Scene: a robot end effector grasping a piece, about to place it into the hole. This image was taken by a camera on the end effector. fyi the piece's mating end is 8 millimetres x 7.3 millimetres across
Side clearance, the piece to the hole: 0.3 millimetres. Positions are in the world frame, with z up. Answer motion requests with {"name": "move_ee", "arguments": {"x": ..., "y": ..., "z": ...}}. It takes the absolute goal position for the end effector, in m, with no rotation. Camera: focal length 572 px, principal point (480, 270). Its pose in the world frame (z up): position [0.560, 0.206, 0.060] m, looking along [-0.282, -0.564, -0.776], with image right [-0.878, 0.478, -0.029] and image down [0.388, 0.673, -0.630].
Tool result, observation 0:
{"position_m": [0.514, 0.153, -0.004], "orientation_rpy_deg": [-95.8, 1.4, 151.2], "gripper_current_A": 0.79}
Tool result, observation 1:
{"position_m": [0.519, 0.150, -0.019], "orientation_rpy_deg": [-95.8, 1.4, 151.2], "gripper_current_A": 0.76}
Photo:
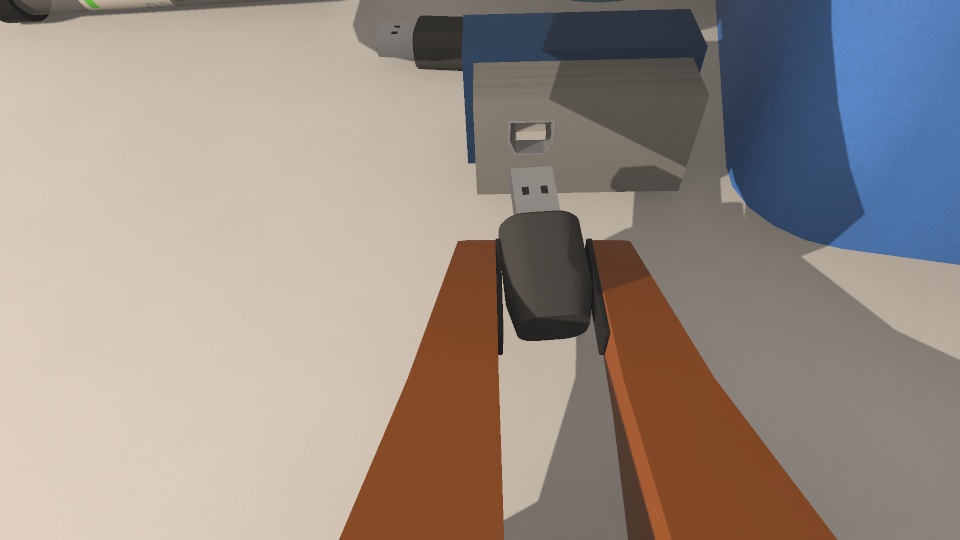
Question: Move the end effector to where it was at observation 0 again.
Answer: {"name": "move_ee", "arguments": {"x": 0.514, "y": 0.153, "z": -0.004}}
